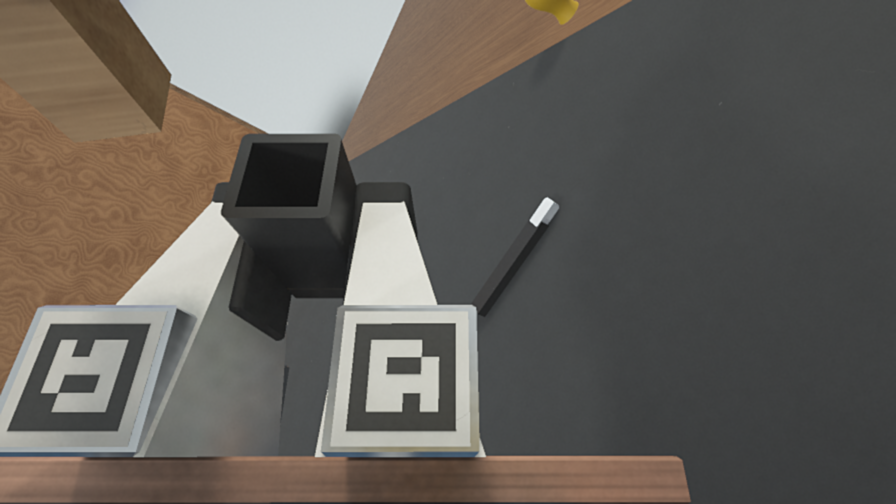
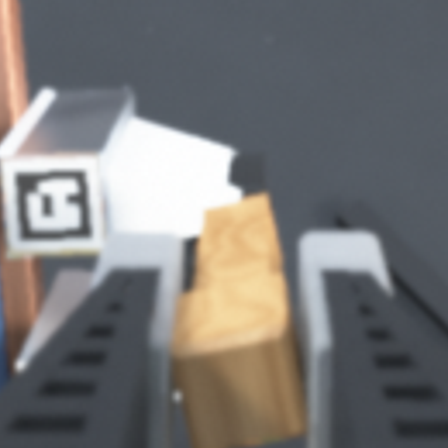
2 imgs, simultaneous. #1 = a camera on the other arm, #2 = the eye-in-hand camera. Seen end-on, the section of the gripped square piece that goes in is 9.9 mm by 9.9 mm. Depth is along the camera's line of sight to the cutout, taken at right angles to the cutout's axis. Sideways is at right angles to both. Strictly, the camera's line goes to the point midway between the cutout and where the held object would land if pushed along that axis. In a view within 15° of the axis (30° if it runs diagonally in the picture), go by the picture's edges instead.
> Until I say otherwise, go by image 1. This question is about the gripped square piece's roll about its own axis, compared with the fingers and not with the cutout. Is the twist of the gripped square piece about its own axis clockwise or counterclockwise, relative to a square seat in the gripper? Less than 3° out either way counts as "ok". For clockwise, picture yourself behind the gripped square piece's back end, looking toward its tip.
Counterclockwise

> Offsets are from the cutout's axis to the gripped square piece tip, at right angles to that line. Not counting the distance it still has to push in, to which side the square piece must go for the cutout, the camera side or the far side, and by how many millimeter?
To the camera side, 12.5 mm.

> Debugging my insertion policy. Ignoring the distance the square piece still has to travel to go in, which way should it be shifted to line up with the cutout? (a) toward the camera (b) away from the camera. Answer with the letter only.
a

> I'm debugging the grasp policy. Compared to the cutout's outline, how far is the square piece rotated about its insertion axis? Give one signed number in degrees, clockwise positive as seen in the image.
-10°

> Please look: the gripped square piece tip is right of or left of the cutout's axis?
Left

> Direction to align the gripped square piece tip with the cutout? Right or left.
Right

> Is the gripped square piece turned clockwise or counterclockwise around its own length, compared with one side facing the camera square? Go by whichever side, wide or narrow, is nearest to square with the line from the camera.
Clockwise

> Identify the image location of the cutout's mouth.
[283, 173]

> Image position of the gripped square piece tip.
[128, 110]

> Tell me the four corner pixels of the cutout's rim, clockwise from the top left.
[252, 142], [328, 142], [317, 206], [234, 206]

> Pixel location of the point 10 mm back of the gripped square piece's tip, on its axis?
[65, 39]

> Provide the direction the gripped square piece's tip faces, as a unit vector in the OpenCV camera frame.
[0.00, 0.46, 0.89]

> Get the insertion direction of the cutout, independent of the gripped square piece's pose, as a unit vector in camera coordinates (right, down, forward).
[0.00, 0.46, 0.89]

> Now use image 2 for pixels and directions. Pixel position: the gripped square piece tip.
[241, 229]

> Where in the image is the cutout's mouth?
[231, 306]

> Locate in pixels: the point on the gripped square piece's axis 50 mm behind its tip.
[239, 388]

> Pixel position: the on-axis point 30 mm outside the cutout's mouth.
[229, 396]

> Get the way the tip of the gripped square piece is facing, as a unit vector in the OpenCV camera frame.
[0.01, -0.20, 0.98]

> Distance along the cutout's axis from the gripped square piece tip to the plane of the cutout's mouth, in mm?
9.5 mm

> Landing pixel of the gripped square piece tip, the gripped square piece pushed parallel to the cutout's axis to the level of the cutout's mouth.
[241, 208]

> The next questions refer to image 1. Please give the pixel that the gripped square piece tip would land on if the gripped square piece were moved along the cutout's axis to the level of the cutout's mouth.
[171, 159]
